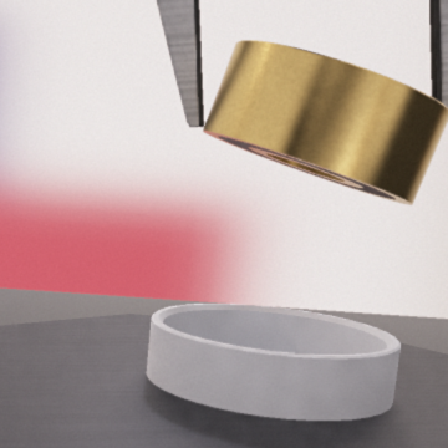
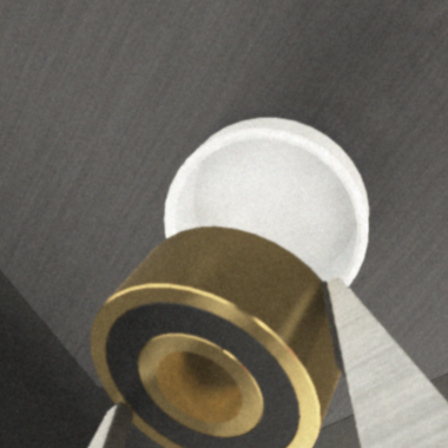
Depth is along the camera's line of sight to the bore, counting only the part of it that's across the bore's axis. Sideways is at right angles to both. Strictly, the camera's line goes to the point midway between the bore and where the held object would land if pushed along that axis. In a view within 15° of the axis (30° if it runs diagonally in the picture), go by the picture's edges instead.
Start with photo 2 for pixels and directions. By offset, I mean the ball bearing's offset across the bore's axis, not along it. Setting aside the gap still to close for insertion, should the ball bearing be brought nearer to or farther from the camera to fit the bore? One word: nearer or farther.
nearer

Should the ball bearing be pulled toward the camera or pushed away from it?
pulled

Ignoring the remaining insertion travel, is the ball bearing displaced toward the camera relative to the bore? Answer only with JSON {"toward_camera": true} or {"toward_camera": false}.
{"toward_camera": false}

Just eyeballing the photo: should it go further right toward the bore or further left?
It should go further left.

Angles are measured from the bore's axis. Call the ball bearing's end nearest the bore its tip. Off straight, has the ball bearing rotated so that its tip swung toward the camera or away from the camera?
Toward the camera

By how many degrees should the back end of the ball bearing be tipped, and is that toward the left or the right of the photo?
7°, toward the right.
